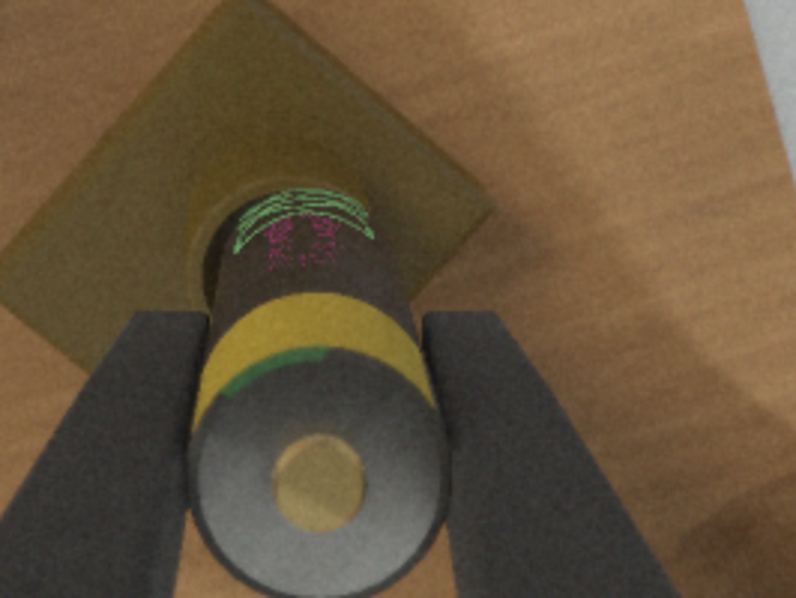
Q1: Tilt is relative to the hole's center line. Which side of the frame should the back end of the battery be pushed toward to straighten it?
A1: Right

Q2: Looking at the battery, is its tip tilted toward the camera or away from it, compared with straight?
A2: away

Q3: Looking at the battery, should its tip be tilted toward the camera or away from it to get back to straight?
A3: toward

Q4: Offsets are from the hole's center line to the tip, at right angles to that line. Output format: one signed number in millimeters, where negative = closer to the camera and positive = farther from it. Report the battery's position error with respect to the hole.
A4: -2.3

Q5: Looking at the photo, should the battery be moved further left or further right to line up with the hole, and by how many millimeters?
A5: Further left, 1.7 mm

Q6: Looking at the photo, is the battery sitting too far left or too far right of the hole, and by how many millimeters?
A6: Too far right, 1.7 mm
